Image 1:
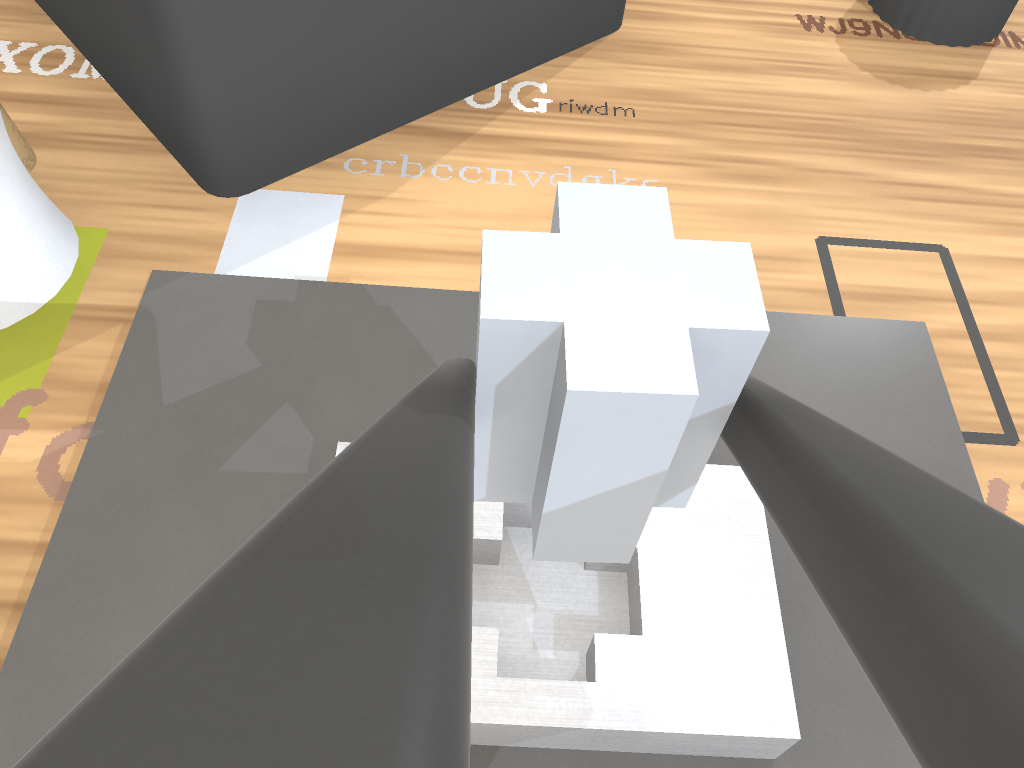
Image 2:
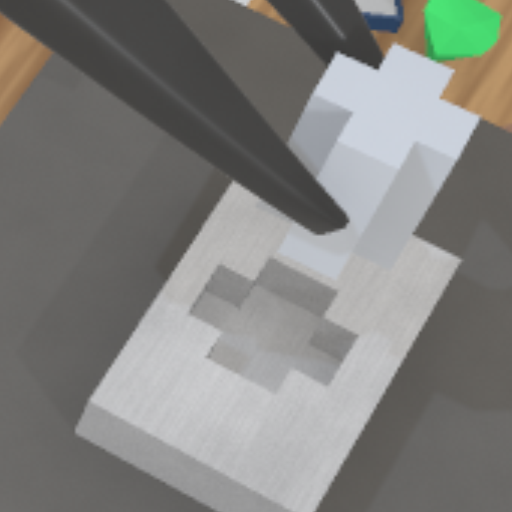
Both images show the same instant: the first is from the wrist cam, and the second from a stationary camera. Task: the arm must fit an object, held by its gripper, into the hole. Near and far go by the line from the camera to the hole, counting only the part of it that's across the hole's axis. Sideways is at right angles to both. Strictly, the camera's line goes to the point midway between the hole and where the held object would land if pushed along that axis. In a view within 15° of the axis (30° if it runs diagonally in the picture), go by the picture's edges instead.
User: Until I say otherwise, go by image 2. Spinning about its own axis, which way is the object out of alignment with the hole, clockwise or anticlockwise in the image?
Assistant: It's out anticlockwise.
